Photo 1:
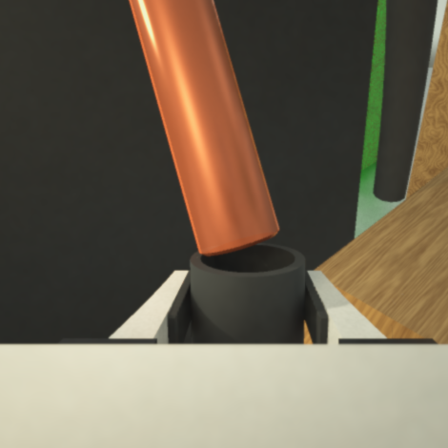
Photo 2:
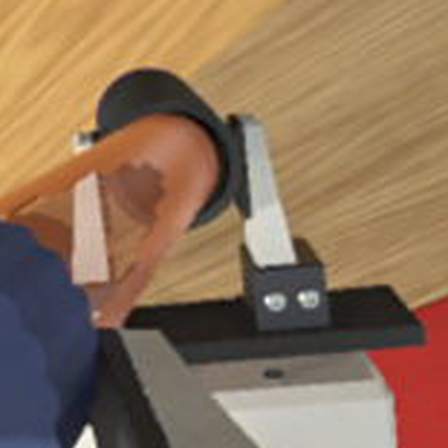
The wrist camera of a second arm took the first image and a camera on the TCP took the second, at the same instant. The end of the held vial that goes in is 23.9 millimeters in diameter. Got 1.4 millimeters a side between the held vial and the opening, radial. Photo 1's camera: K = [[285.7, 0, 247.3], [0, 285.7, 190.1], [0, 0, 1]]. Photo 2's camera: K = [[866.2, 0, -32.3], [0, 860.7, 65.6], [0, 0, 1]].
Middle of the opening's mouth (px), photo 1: (247, 256)
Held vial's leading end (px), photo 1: (240, 243)
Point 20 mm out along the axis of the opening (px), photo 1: (247, 186)
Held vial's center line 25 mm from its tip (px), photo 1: (217, 160)
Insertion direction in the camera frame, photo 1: [0.00, 1.00, 0.07]
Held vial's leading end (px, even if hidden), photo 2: (165, 163)
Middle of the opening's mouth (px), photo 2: (173, 167)
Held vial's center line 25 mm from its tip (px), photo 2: (143, 183)
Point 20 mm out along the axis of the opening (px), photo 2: (185, 189)
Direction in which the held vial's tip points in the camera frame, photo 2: [0.39, -0.06, 0.92]
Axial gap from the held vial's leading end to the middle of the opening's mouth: 3.3 mm
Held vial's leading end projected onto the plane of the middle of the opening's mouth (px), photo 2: (163, 160)
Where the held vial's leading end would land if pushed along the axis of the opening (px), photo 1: (240, 254)

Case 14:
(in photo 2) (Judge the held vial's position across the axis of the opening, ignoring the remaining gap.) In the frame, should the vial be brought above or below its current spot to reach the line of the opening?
Below

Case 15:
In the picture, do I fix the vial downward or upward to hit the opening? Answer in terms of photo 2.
Fix it downward in the picture.

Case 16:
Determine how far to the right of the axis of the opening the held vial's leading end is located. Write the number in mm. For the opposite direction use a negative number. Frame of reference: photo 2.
-2.3

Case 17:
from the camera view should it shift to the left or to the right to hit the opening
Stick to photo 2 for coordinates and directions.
to the right

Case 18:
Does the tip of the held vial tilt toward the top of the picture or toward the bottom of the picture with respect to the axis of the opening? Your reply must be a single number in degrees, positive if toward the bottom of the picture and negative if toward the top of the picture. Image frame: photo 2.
3.2

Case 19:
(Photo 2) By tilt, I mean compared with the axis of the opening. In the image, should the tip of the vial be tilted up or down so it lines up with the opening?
up

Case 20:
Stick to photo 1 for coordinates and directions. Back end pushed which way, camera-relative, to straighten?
Toward the camera.

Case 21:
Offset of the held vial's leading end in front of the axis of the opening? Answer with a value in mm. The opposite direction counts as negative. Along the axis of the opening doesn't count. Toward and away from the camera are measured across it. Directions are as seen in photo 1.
-1.9

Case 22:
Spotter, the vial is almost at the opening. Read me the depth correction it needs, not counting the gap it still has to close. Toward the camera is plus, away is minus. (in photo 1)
+1.9 mm
